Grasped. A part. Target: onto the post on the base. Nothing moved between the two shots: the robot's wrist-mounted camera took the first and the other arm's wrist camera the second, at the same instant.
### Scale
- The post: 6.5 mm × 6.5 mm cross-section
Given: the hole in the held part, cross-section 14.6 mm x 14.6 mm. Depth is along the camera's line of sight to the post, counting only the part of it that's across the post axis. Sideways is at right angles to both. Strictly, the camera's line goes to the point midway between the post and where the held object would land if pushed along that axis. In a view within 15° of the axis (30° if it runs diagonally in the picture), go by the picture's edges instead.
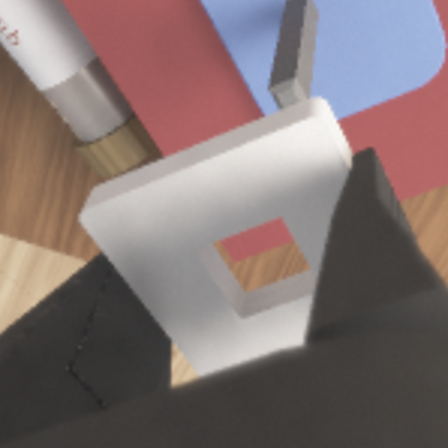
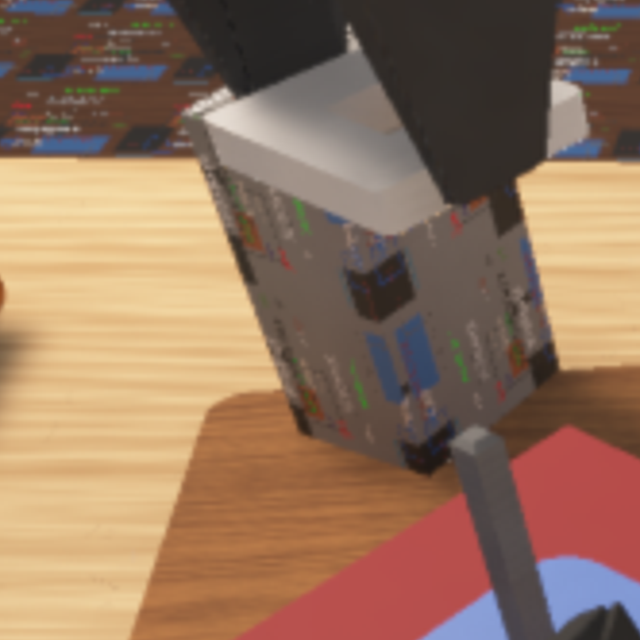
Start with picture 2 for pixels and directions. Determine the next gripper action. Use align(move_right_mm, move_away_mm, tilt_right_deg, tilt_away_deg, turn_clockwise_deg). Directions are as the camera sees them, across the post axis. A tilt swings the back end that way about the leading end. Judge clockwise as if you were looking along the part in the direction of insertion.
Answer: align(-2.0, 0.5, 0, 0, 0)
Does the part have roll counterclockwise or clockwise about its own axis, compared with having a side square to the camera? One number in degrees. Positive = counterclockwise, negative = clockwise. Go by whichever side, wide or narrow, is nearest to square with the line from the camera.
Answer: 33.5
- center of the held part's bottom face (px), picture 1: (263, 245)
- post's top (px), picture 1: (288, 99)
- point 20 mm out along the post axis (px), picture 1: (281, 143)
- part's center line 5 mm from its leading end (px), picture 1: (261, 263)
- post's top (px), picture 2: (474, 434)
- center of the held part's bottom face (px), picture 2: (407, 148)
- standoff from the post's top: 51.0 mm
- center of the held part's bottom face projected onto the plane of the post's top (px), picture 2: (486, 433)
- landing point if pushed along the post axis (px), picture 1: (285, 107)
